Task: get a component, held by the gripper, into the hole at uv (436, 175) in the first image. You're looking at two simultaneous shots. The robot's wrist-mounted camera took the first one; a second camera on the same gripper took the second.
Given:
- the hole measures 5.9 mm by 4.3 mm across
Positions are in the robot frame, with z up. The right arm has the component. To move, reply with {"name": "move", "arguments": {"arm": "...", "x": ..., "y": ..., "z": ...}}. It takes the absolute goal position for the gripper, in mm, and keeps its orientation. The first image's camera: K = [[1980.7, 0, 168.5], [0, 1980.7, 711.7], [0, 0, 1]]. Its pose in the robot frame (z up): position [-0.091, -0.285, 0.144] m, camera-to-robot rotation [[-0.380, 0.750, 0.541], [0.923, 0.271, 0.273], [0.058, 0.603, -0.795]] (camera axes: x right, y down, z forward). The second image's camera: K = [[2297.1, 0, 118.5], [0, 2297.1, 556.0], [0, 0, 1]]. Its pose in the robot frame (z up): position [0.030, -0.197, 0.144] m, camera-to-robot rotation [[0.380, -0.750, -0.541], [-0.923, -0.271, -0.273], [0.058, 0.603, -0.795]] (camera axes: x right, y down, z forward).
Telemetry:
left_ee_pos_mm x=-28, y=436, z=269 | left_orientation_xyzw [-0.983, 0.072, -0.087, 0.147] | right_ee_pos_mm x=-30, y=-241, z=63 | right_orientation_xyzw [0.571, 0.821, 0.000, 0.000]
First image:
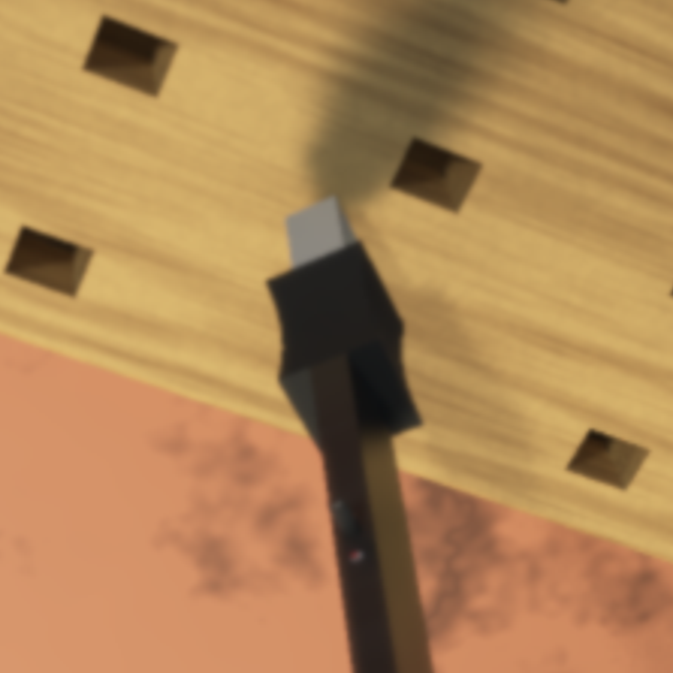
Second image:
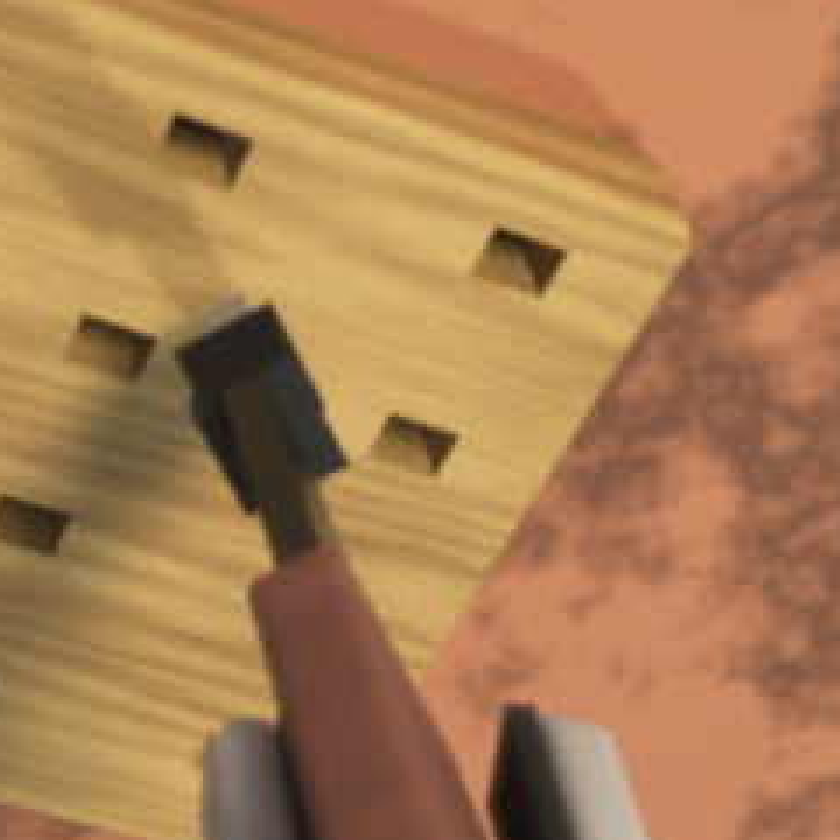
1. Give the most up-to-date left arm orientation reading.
[-0.983, 0.072, -0.087, 0.147]
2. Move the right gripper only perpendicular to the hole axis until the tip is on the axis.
{"name": "move", "arguments": {"arm": "right", "x": -36, "y": -234, "z": 63}}
